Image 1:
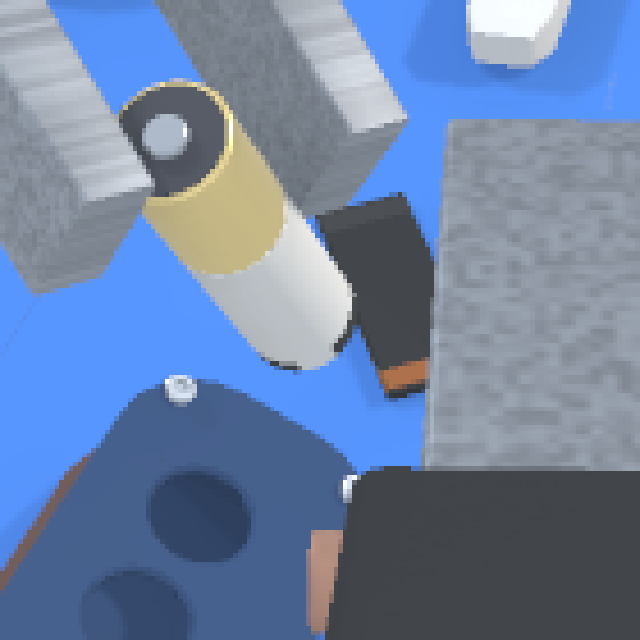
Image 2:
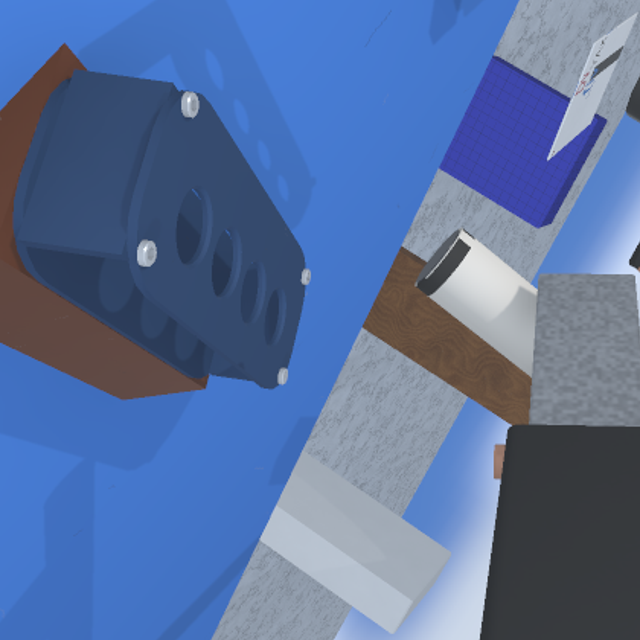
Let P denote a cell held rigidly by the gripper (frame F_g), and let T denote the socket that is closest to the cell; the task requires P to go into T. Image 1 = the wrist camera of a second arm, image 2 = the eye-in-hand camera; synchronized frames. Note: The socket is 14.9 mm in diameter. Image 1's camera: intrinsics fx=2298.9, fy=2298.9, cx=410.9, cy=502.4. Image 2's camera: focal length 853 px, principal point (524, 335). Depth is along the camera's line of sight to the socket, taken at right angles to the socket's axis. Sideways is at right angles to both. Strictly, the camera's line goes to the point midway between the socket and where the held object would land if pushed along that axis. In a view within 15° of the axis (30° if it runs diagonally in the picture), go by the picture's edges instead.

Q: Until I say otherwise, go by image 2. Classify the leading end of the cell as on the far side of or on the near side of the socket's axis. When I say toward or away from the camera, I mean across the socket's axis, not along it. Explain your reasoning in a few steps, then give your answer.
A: Image 2: tip at (437, 255), socket at (195, 227)
Image 1: tip at (303, 319), socket at (201, 514)
Let g be the gap along the axis, d the offset away from image 2's camera, and s the offset downward in image 2
s ≈ -1.1 mm
In image 2 it looks 43.2 mm out along the axis: 0.92 g + 0.4 d = 43.2
In image 1 it looks 27.4 mm out along the axis: 0.53 g - 0.81 d - 0.24 s = 27.4
Solving: g = 47.9 mm, d = -2.2 mm
Final answer: near side
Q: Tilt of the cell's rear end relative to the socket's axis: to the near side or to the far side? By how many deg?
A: 16° to the far side
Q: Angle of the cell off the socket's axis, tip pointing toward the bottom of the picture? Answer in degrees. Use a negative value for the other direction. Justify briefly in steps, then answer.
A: Tip at (437, 255)
20 mm back along its center line: (516, 319)
If it were straight, that would be at (541, 270)
The difference has a component of 52.8 px toward the bottom of the picture
At about 5.18 px/mm, that's 52.8 / 5.18 = 10.2 mm
Its rear end leans asin(10.2 / 20) = 31° that way, so its tip points toward the top of the picture
Final answer: -31
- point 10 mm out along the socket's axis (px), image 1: (218, 479)
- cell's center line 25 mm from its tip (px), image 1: (241, 237)
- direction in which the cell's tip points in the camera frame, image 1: [0.24, 0.30, 0.92]
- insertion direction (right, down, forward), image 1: [-0.31, 0.48, 0.82]
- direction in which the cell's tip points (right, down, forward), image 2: [-0.75, -0.60, -0.25]
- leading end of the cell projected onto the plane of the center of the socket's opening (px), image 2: (191, 220)
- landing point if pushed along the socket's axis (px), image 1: (211, 503)
